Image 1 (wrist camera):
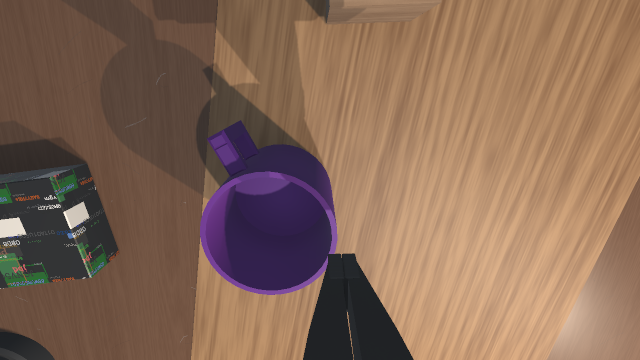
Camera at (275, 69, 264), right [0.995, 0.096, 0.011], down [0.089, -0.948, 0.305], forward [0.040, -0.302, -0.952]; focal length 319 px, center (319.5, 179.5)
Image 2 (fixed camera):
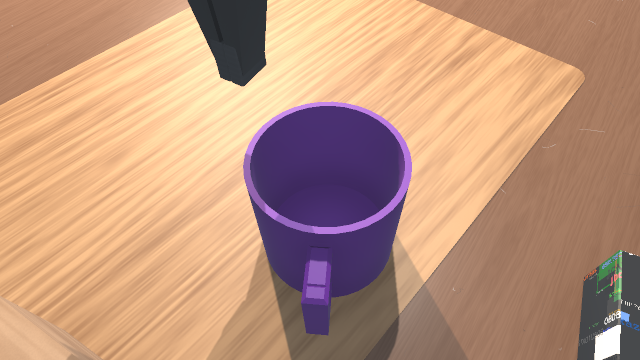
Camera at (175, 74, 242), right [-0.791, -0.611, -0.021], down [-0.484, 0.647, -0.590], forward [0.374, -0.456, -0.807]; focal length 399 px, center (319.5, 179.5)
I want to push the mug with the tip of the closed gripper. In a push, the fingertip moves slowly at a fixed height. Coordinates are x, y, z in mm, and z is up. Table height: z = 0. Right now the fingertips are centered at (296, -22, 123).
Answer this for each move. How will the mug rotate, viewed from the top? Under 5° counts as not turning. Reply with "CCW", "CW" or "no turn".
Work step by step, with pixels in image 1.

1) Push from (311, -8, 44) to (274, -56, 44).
Center of mass: (274, 201)
Path: (355, 192) to (299, 247)
Looking along the push, its line passes 37 mm left of the center of mass.
Pushing on the left turns it clockwise.
Answer: CW
